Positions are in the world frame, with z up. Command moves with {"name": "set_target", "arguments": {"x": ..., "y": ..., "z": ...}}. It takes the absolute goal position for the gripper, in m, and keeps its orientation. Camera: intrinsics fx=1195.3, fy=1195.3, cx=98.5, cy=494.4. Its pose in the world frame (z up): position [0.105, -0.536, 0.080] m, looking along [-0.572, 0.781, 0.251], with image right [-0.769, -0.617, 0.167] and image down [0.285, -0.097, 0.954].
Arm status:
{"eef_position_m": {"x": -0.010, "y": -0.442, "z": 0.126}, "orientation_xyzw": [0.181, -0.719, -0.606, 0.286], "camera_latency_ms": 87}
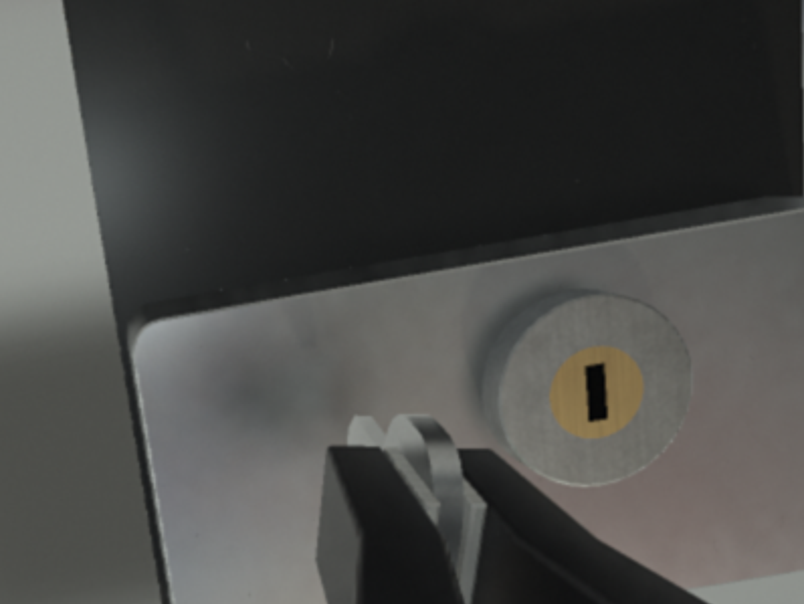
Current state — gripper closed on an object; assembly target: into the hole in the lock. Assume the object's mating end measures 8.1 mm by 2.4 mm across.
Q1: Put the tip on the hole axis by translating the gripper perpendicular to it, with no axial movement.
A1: {"name": "set_target", "arguments": {"x": -0.039, "y": -0.465, "z": 0.126}}
